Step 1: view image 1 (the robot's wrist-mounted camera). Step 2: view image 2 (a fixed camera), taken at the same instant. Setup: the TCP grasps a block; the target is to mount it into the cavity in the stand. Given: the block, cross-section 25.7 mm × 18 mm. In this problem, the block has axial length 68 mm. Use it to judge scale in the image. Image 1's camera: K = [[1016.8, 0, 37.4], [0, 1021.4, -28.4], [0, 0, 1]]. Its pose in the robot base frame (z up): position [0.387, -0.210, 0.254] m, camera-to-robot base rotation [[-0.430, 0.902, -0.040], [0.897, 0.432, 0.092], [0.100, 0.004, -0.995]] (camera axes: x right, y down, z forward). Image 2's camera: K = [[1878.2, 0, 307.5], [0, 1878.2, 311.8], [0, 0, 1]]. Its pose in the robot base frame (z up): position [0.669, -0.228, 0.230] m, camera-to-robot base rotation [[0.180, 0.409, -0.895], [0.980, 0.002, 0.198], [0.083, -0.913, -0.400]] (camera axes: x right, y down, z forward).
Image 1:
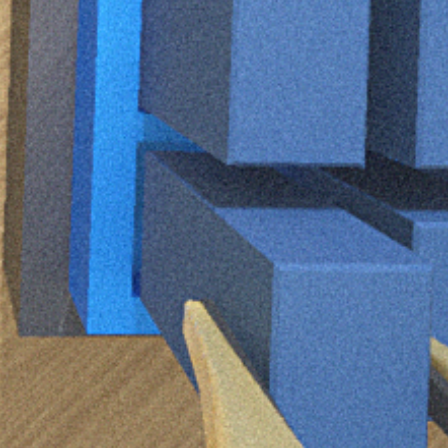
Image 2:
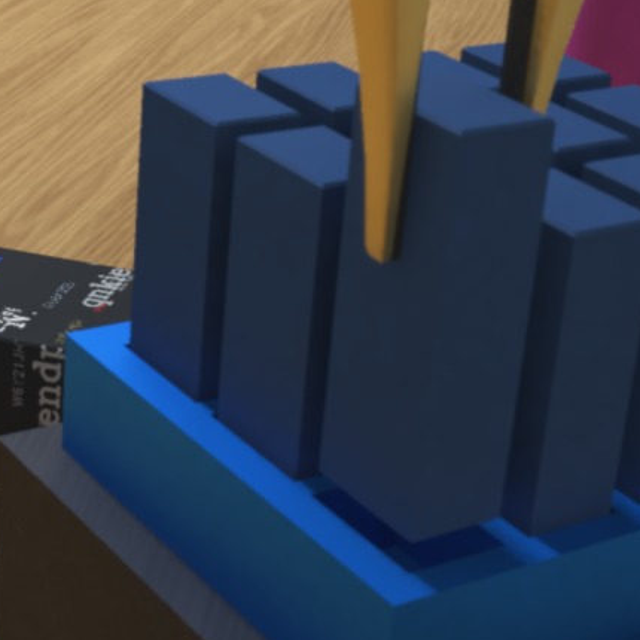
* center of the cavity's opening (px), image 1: (188,219)

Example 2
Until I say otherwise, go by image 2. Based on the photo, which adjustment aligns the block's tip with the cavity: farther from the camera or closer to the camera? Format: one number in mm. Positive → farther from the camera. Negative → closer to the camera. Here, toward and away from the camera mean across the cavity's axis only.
0
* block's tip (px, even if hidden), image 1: (192,224)
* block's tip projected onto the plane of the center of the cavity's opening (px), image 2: (404,519)
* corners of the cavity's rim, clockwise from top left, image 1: (136,141), (245,143), (239,297), (131,297)
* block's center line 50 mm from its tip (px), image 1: (293,325)
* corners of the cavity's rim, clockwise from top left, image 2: (310,495), (404,470), (505,545), (408,573)
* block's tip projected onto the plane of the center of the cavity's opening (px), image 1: (186,218)
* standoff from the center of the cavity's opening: 4 mm

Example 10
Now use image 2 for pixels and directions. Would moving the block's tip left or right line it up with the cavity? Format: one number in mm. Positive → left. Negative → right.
0
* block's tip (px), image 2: (407,496)
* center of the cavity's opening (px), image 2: (406,519)
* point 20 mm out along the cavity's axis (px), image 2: (419,411)
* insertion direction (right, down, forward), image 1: [-0.10, 0.00, 0.99]
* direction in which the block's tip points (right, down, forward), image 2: [-0.08, 0.91, 0.40]
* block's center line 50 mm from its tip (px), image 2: (441,213)
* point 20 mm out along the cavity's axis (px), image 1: (219,250)

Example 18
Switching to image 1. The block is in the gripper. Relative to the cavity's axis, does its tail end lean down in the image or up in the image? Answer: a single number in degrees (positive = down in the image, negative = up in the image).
0.1
